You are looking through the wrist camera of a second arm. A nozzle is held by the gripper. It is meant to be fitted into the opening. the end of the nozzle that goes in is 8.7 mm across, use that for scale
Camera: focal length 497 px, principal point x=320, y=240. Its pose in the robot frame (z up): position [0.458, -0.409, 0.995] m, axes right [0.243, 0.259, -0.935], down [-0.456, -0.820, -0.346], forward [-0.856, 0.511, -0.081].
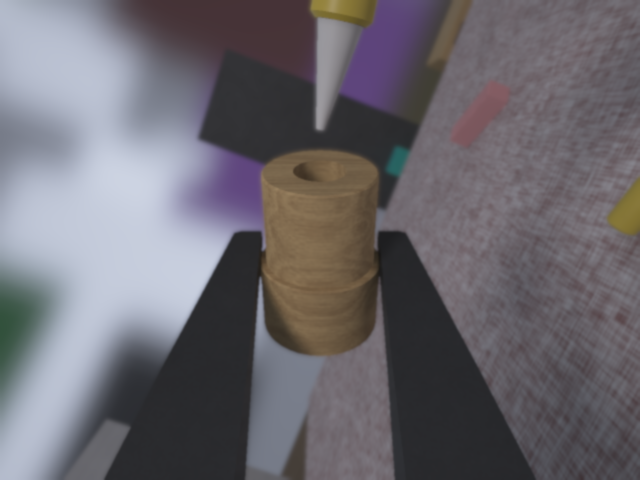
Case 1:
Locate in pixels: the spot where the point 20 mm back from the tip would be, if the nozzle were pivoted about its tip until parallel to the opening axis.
x=320, y=20
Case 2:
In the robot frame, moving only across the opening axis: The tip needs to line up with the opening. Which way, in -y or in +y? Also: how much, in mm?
-y, 1.4 mm
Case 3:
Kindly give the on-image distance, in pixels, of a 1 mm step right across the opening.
4.9
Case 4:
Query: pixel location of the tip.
x=320, y=129
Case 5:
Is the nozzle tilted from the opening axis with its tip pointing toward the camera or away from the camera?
toward
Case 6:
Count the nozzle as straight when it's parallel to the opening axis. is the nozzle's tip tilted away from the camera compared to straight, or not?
no
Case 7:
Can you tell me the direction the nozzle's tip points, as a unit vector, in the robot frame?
[-0.76, -0.63, -0.17]
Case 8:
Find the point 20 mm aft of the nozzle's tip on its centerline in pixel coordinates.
x=340, y=21
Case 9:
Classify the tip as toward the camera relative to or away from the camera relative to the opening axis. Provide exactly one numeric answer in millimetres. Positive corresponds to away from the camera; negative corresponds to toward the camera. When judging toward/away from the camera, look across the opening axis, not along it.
1.6
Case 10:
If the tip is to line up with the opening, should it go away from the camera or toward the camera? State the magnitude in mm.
toward, 1.6 mm
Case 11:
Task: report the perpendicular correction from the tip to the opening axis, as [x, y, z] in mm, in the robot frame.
[0.8, -1.4, -0.1]
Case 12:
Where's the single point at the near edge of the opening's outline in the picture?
x=319, y=181
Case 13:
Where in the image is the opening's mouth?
x=319, y=170
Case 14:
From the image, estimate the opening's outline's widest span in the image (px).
54 px
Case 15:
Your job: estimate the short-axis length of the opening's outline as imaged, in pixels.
21 px
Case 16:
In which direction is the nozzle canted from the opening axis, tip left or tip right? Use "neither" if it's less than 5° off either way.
left
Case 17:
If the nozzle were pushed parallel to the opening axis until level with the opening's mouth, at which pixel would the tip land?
x=320, y=167
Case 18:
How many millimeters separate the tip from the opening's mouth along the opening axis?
8.1 mm
